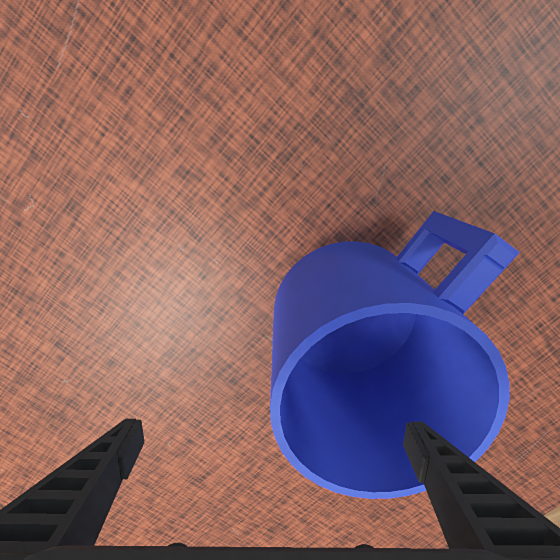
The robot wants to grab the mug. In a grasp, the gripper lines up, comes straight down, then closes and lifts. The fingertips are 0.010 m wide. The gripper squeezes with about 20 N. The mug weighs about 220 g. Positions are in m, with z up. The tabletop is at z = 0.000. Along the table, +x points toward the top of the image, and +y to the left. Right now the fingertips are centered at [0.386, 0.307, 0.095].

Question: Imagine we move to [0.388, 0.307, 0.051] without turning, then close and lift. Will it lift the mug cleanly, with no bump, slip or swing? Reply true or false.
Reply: true

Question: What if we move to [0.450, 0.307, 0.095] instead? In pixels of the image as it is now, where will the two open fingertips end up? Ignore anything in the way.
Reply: [112, 237] and [432, 241]

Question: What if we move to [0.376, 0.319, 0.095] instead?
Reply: [113, 454] and [366, 457]

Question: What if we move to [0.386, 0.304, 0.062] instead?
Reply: [179, 371] and [385, 374]

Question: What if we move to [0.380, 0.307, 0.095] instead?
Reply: [146, 444] and [402, 447]
